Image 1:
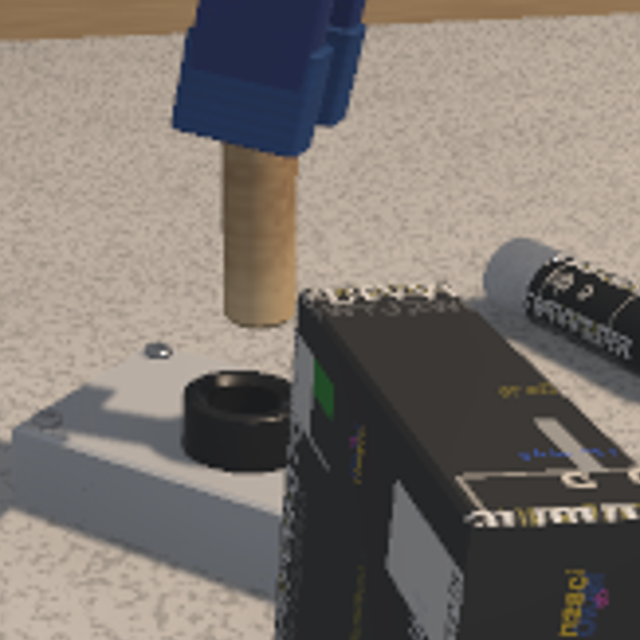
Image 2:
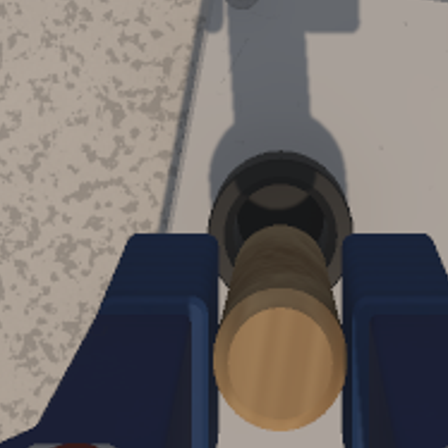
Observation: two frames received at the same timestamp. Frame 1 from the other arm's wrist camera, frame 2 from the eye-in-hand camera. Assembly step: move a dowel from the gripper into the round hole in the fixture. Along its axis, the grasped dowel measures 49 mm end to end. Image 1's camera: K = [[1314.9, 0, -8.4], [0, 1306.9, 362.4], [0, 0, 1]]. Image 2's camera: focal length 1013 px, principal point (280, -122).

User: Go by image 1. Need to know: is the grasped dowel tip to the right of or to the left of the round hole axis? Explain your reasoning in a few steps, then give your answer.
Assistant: Tip at (259, 320), round hole at (244, 393)
Gap along the axis ≈ 16.2 mm
Pushed straight in, it lands at (254, 395)
Its miss has a component of 10.4 px right
Scale that way ≈ 5.16 px/mm
Offset = 10.4 / 5.16 = 2.0 mm
Answer: right

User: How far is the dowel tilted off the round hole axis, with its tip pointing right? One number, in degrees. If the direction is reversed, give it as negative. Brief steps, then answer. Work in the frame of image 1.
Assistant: Tip at (259, 320)
30 mm back along its center line: (259, 168)
If it were straight, that would be at (267, 168)
The difference has a component of 8.2 px left
At about 5.56 px/mm, that's 8.2 / 5.56 = 1.5 mm
Its back end leans asin(1.5 / 30) = 3° that way, so its tip points right
Answer: 3
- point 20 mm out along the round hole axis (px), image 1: (249, 300)
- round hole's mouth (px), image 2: (280, 234)
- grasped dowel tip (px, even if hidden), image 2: (280, 271)
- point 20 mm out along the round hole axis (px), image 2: (280, 262)
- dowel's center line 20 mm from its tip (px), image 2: (280, 300)
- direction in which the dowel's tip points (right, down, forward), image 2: [0.00, 0.20, 0.98]
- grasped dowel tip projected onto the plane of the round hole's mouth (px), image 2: (280, 248)

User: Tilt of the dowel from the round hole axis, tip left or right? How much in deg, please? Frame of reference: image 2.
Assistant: 0°
